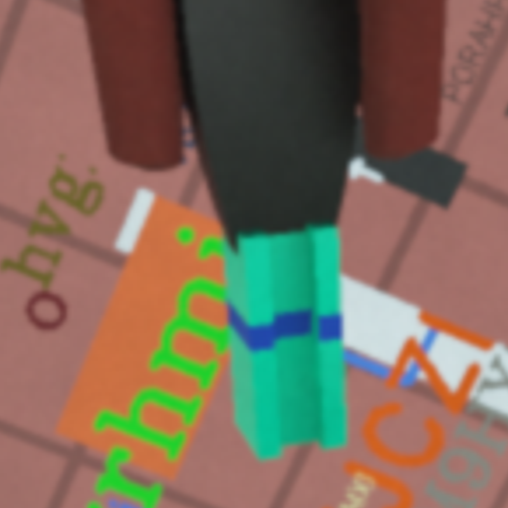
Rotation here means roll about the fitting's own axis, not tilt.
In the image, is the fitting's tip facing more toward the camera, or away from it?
Away
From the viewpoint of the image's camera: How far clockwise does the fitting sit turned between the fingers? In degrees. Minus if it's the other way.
-14
